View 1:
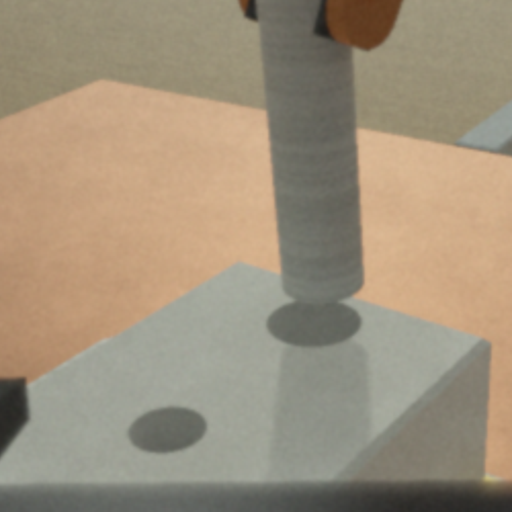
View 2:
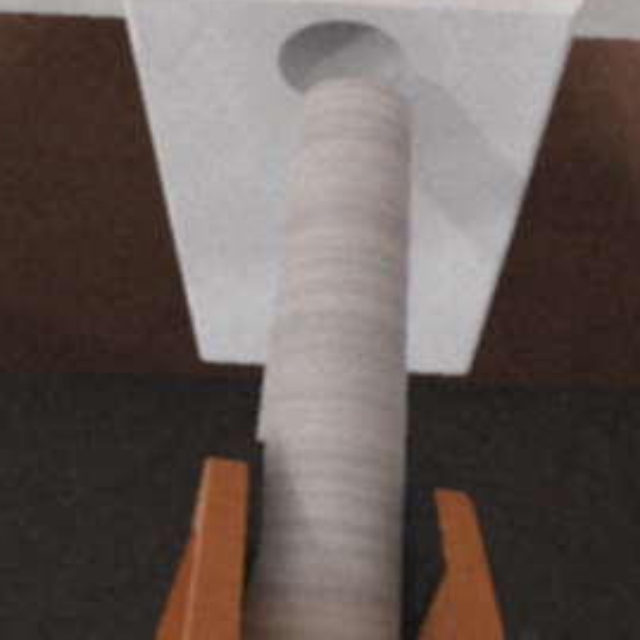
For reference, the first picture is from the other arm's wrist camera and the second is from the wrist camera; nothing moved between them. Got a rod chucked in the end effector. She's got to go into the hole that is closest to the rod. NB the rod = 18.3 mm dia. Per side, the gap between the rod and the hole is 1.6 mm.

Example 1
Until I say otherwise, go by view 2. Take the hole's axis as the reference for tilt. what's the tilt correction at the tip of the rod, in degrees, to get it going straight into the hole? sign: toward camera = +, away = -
-2°

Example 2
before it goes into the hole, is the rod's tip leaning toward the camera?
yes

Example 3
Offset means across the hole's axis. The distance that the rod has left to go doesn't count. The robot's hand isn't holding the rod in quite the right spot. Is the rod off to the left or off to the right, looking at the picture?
It's off to the right.
